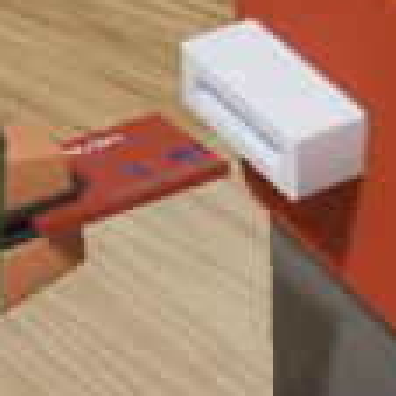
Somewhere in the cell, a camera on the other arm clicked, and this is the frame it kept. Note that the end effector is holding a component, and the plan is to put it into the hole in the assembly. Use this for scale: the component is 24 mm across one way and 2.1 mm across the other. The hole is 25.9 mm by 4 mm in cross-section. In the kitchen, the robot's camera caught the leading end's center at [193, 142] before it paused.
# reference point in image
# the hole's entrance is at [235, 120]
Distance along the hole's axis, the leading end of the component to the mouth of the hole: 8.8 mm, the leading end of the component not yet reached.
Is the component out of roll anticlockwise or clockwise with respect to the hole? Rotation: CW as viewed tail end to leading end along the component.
Anticlockwise
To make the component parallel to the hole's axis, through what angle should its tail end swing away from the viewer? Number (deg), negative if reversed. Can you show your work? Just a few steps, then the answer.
If it were straight, the component would be seen about 66° from end-on
It's seen about 67° from end-on
Its tail end leans 67 - 66 = 1° away from the viewer, so its leading end points toward the viewer
Answer: -1
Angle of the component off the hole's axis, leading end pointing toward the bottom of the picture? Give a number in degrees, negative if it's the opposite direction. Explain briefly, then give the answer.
Leading end at [193, 142]
20 mm back along its center line: [81, 180]
If it were straight, that would be at [83, 182]
The difference has a component of 2.9 px toward the top of the picture
At about 6.52 px/mm, that's 2.9 / 6.52 = 0.4 mm
Its tail end leans asin(0.4 / 20) = 1° that way, so its leading end points toward the bottom of the picture
Answer: 1
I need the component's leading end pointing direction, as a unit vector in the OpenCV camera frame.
[0.82, -0.37, 0.43]
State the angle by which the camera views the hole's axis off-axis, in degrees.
65°
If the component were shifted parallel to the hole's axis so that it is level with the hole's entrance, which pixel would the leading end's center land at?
[240, 125]
